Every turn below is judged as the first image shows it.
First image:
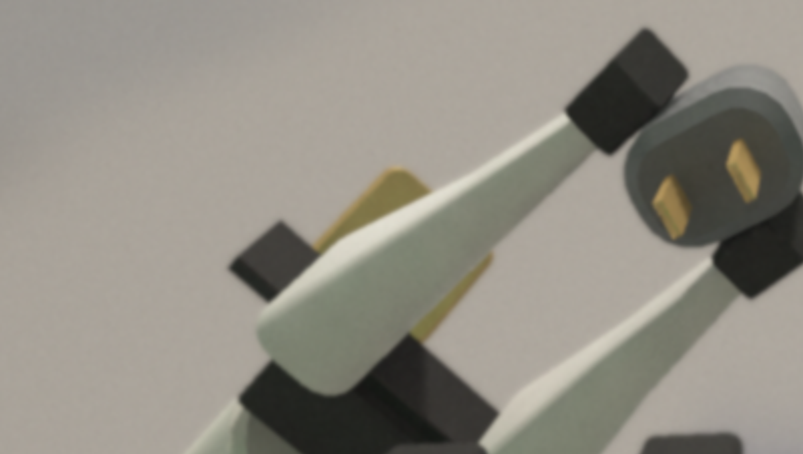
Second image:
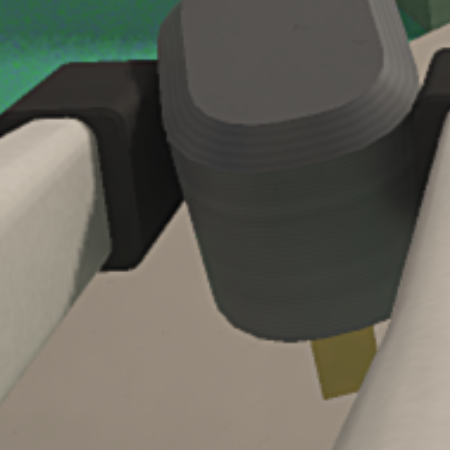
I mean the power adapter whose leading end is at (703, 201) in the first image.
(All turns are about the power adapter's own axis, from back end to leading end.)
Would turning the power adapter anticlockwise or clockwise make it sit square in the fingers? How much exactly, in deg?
anticlockwise, 15 degrees
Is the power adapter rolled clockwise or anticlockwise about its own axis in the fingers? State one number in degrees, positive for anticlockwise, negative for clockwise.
-15
